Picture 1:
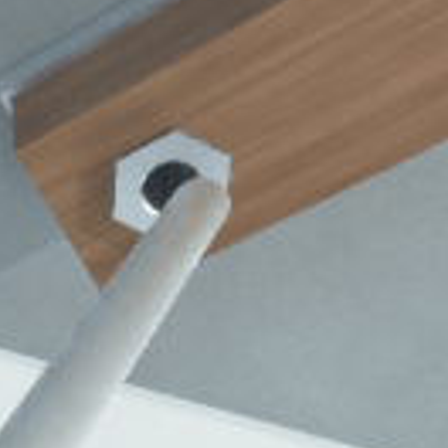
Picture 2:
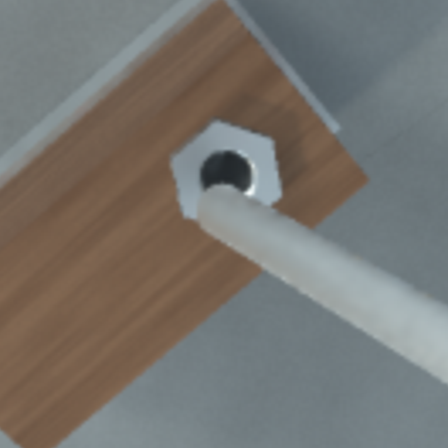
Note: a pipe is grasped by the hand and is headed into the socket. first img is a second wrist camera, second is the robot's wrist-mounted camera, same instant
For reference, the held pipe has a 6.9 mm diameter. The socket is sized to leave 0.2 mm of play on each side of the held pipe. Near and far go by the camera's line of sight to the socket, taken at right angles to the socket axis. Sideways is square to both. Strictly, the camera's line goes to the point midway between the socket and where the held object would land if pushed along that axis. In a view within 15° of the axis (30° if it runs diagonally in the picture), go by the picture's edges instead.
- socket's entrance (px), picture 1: [171, 188]
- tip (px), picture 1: [200, 203]
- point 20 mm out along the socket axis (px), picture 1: [189, 238]
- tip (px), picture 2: [220, 209]
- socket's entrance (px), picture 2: [227, 178]
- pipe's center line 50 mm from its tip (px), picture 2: [420, 328]
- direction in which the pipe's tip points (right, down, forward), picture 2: [-0.52, -0.35, 0.78]
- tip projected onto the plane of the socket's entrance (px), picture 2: [211, 188]
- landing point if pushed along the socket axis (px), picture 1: [191, 181]
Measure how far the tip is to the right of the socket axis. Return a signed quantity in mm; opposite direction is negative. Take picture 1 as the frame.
3
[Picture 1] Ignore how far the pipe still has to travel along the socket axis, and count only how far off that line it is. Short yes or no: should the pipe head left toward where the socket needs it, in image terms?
Yes
